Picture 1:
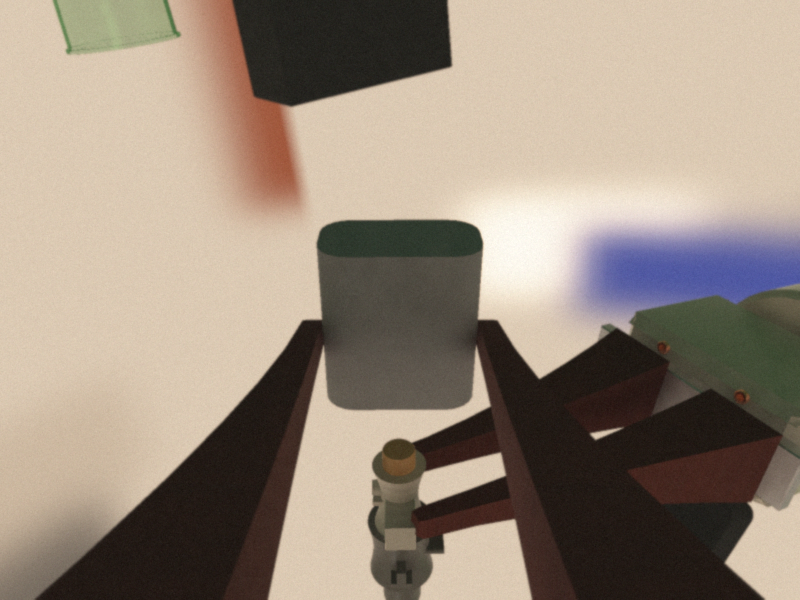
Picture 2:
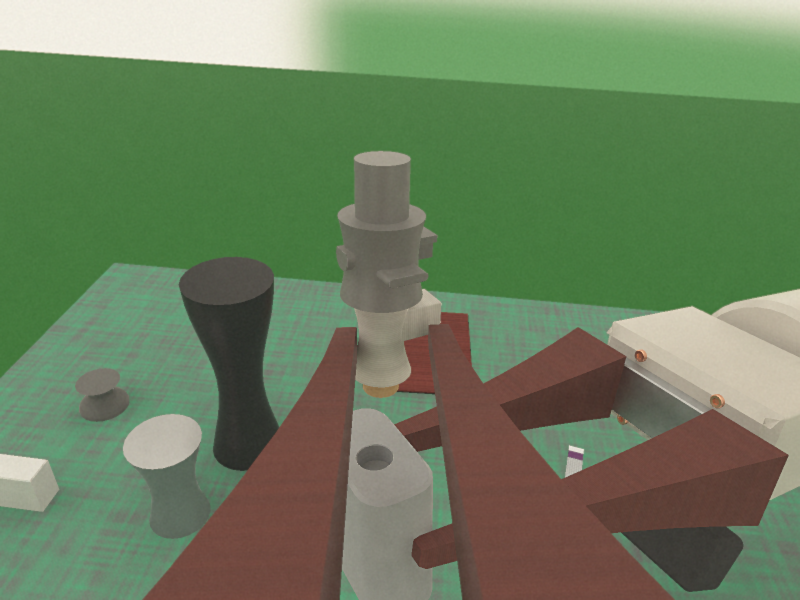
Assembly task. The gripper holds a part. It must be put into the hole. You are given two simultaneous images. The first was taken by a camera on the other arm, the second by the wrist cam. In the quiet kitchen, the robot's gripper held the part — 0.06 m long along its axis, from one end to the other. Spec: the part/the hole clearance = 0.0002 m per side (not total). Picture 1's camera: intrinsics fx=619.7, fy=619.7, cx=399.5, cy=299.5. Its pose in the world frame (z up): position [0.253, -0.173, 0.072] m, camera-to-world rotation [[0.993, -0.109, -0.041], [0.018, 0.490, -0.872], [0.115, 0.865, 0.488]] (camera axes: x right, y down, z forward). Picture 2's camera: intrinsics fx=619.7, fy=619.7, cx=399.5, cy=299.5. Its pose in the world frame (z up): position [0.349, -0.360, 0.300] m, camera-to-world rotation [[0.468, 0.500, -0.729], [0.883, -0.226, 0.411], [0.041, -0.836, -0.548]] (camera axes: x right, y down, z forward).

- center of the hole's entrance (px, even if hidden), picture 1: (410, 385)
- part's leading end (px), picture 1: (398, 449)
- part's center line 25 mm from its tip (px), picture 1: (400, 513)
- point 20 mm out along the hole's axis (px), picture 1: (409, 441)
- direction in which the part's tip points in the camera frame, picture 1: [-0.02, -0.88, -0.47]
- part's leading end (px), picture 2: (380, 387)
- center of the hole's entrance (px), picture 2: (374, 456)
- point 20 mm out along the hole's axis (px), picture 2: (371, 395)
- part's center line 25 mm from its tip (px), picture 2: (381, 302)
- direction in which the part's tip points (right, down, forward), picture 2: [-0.02, 0.89, 0.46]
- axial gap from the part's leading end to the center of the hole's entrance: 19.2 mm
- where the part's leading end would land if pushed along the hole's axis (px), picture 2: (383, 445)
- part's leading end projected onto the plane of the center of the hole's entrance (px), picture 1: (398, 394)
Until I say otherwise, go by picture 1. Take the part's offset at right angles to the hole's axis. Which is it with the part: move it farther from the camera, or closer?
Move it farther from the camera, 4.2 mm.
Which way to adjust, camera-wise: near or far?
Far.
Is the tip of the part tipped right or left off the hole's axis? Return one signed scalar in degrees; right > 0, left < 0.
-1
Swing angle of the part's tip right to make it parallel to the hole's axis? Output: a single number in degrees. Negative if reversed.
1
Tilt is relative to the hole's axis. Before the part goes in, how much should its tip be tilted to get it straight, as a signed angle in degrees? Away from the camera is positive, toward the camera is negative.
-2°
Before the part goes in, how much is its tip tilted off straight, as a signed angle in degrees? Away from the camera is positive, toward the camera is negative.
+2°
